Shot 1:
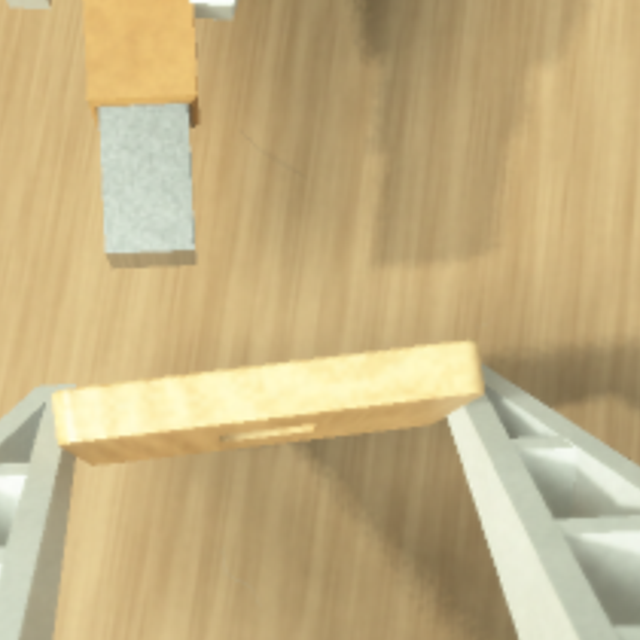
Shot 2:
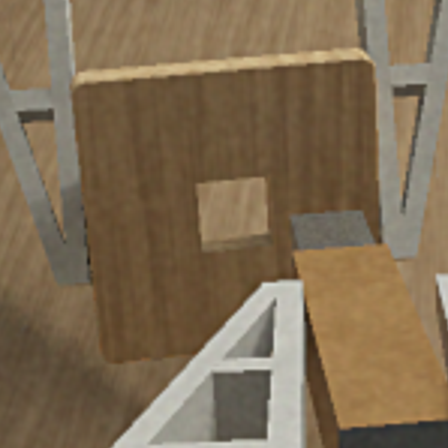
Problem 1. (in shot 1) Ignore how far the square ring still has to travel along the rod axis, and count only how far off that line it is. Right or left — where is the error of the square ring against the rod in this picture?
Right

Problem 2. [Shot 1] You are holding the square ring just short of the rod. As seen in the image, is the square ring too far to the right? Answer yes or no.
Yes

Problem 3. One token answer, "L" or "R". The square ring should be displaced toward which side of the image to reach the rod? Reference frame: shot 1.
L

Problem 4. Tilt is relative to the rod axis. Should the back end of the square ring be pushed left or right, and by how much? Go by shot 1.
Left, 4°
